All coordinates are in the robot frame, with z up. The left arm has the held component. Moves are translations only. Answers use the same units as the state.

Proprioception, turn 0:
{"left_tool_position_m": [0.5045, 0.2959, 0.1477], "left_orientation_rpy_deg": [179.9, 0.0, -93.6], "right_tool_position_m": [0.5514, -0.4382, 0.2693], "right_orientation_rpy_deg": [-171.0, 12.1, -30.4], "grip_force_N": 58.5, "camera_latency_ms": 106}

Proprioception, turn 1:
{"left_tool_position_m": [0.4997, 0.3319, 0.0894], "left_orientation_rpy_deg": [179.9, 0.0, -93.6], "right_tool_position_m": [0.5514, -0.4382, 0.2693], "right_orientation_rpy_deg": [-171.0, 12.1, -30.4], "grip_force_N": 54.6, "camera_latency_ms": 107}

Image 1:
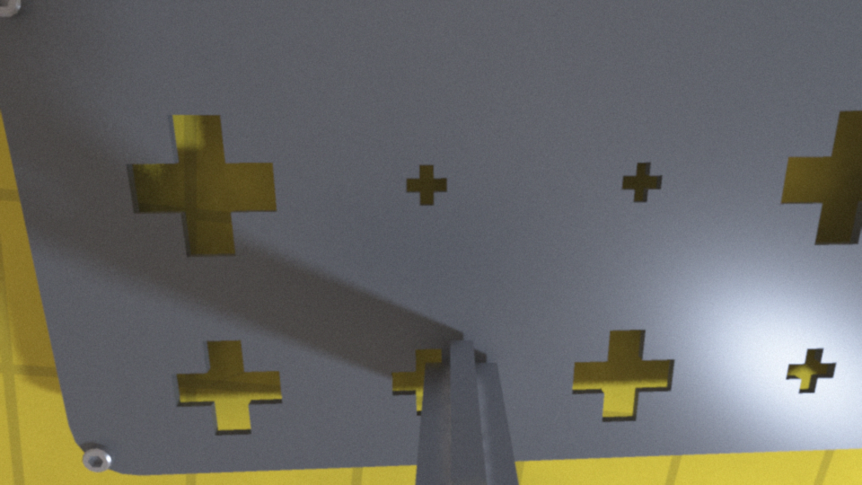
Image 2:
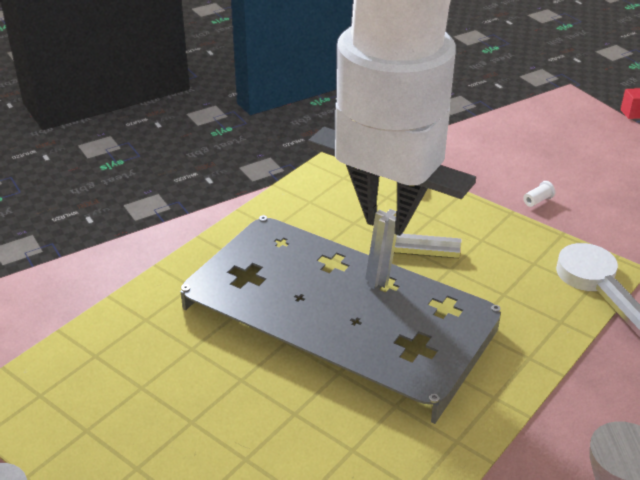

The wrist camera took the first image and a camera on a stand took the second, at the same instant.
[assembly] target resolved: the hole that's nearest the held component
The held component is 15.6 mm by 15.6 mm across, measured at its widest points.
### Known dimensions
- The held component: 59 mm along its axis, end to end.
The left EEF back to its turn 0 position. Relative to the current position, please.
[0.0048, -0.0360, 0.0583]

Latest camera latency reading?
107 ms
